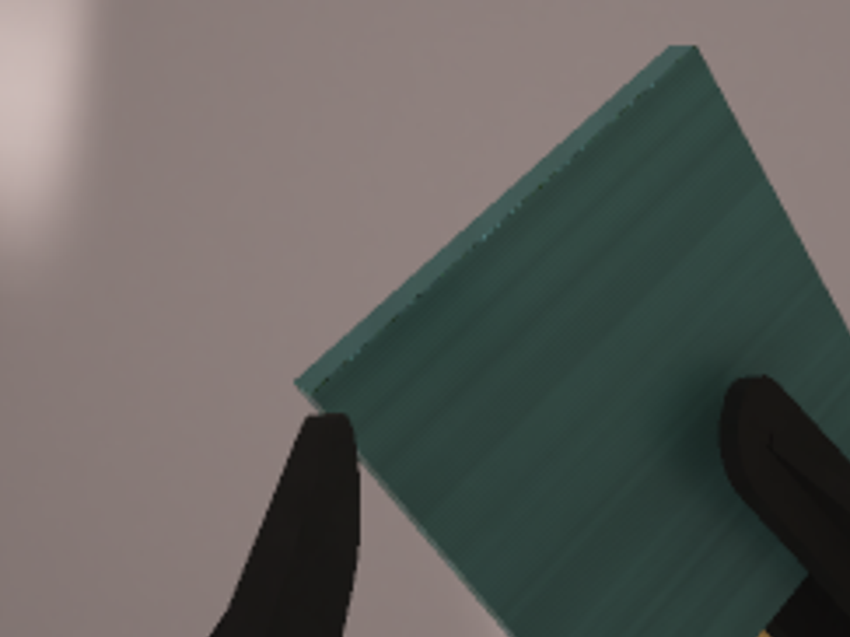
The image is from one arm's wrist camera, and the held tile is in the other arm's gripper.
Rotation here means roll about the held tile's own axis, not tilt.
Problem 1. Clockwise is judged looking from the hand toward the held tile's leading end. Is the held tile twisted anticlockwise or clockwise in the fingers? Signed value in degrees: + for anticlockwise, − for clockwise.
25.2
